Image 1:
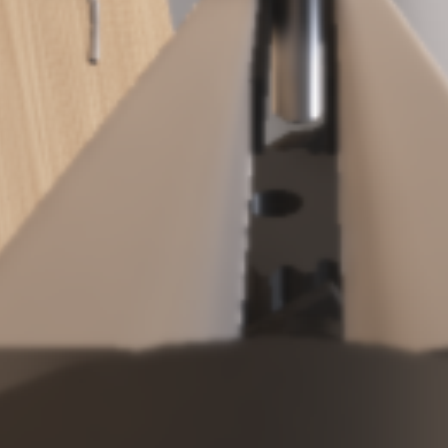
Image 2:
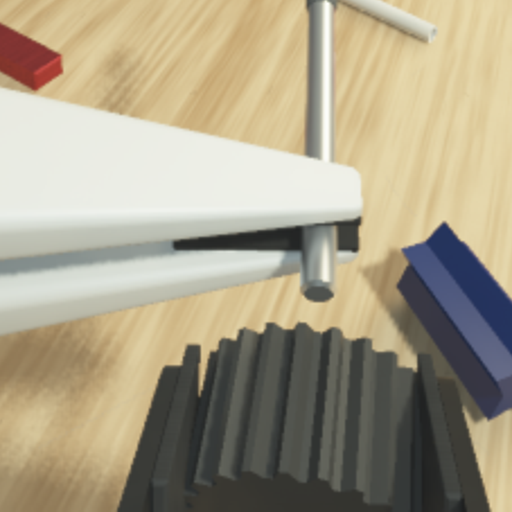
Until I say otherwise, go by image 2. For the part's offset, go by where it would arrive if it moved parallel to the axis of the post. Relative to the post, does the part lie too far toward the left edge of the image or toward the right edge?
It lies too far toward the left edge.
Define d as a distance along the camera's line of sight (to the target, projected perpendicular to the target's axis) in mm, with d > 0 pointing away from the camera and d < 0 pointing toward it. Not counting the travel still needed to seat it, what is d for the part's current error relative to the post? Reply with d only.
2.9
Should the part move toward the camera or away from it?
toward
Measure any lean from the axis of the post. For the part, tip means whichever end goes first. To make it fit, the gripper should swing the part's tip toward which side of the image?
Left
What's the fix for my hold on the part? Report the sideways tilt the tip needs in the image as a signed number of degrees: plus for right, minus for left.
-6°
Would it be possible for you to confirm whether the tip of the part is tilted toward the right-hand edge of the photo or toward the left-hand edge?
It is tilted toward the right-hand edge.
